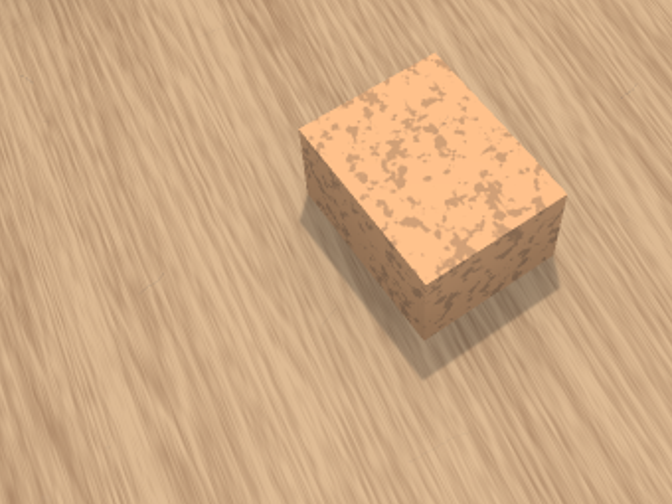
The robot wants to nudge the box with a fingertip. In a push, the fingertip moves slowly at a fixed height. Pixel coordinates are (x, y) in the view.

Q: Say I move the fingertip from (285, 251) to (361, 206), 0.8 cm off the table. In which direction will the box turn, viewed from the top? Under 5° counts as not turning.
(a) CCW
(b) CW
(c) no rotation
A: b
